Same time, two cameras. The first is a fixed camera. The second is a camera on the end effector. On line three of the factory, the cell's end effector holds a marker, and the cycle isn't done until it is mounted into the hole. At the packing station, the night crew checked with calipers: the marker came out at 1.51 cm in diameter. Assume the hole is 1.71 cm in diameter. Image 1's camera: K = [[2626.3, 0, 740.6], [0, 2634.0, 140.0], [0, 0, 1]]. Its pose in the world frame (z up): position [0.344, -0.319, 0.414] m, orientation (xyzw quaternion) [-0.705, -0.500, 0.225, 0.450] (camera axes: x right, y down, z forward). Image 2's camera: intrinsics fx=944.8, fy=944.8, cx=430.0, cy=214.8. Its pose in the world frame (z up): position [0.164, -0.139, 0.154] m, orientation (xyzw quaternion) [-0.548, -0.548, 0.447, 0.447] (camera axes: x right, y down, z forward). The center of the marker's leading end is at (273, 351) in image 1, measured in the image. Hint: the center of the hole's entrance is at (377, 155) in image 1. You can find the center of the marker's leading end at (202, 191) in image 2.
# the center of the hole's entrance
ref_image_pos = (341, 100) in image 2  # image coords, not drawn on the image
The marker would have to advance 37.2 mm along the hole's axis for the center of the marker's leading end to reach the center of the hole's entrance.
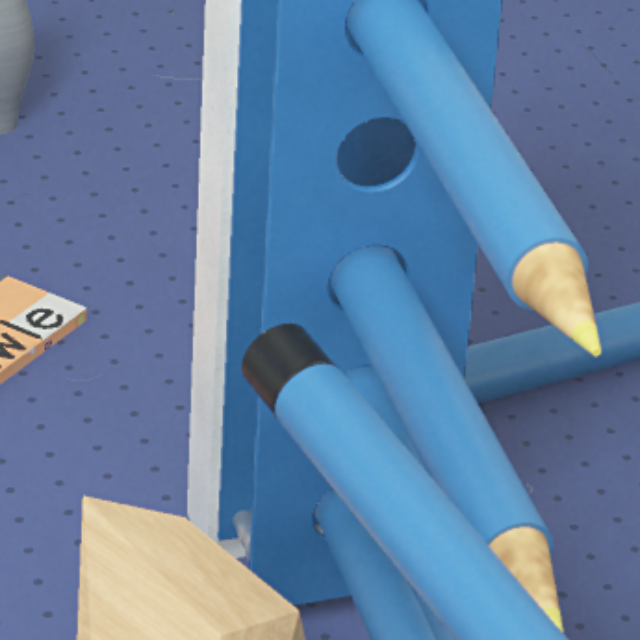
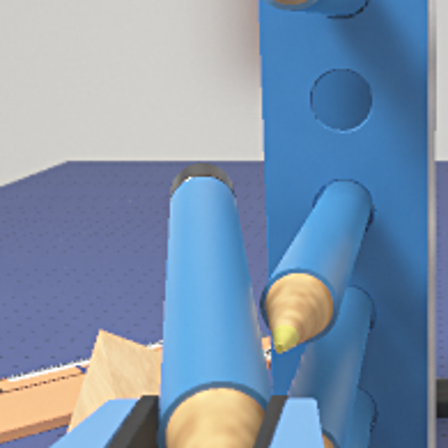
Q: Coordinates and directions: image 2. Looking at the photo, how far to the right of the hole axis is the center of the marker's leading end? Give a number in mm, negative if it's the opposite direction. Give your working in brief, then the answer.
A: Leading end at (202, 191), hole at (341, 100)
Gap along the axis ≈ 37.2 mm
Pushed straight in, it lands at (233, 168)
Its miss has a component of 110.4 px to the left
Scale that way ≈ 3.53 px/mm
Offset = 110.4 / 3.53 = 31.3 mm
Answer: -31.3
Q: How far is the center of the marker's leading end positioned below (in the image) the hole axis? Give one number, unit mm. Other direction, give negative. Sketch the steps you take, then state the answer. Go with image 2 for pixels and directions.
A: Leading end at (202, 191), hole at (341, 100)
Gap along the axis ≈ 37.2 mm
Pushed straight in, it lands at (233, 168)
Its miss has a component of 67.9 px toward the bottom of the picture
Scale that way ≈ 3.52 px/mm
Offset = 67.9 / 3.52 = 19.3 mm
Answer: 19.3
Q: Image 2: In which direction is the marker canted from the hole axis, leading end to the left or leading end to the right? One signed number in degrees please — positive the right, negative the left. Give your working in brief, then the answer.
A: Leading end at (202, 191)
50 mm back along its center line: (206, 256)
If it were straight, that would be at (141, 237)
The difference has a component of 61.4 px to the right
At about 5.1 px/mm, that's 61.4 / 5.1 = 12.0 mm
Its tail end leans asin(12.0 / 50) = 14° that way, so its leading end points to the left
Answer: -14
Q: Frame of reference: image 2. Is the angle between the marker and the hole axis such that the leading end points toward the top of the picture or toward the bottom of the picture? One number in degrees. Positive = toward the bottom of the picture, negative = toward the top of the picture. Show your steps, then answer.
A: Leading end at (202, 191)
50 mm back along its center line: (206, 256)
If it were straight, that would be at (141, 237)
The difference has a component of 21.9 px toward the bottom of the picture
At about 4.97 px/mm, that's 21.9 / 4.97 = 4.4 mm
Its tail end leans asin(4.4 / 50) = 5° that way, so its leading end points toward the top of the picture
Answer: -5
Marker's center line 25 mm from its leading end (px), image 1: (337, 429)
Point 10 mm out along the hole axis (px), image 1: (392, 179)
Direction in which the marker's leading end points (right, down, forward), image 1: [-0.59, -0.54, 0.60]
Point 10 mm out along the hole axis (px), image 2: (338, 103)
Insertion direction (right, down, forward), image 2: [0.00, -0.20, 0.98]
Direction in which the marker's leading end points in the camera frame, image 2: [-0.24, -0.28, 0.93]
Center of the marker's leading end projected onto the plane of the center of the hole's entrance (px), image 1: (226, 250)
